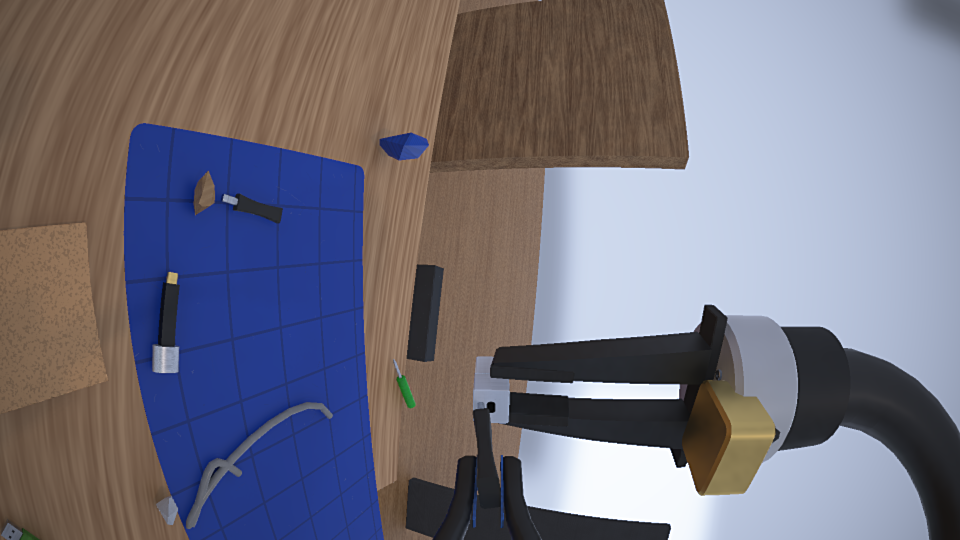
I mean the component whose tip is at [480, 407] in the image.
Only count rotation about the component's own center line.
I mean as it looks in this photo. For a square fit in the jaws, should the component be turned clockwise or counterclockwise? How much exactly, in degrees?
Clockwise, 7°
